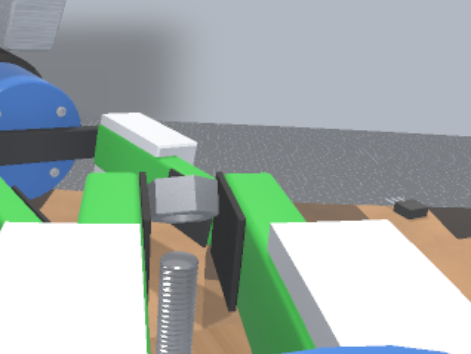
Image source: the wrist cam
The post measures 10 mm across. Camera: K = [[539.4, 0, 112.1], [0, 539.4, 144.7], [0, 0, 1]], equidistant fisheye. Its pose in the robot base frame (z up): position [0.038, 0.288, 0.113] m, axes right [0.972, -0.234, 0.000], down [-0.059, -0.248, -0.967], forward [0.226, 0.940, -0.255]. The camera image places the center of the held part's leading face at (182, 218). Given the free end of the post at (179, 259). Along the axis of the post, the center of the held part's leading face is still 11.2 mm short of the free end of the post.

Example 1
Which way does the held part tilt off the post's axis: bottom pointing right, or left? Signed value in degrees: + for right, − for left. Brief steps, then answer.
Bottom at (182, 218)
10 mm back along its center line: (179, 178)
If it were straight, that would be at (184, 178)
The difference has a component of 4.3 px left
At about 4.13 px/mm, that's 4.3 / 4.13 = 1.0 mm
Its top leans asin(1.0 / 10) = 6° that way, so its bottom points right
=> 6
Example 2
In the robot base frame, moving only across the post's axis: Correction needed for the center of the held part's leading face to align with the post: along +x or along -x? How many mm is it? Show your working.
Move right ≈ -0.2 mm, along [0.93, -0.37, 0.00]
Move farther from the camera ≈ 0.0 mm, along [0.37, 0.93, 0.00]
x: -0.2 × 0.93 + 0.0 × 0.37 = -0.2 mm
=> 0.2 mm -x
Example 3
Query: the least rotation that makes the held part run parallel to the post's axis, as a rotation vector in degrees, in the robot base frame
[31, -6, 0]
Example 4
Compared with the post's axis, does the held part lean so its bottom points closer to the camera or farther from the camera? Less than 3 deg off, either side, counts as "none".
Closer
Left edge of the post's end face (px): (160, 258)
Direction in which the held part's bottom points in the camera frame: [0.03, 0.96, -0.29]
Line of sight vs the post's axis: 63 deg
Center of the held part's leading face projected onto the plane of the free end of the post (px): (180, 259)
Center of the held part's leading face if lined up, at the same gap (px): (181, 218)
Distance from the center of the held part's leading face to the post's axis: 0.2 mm
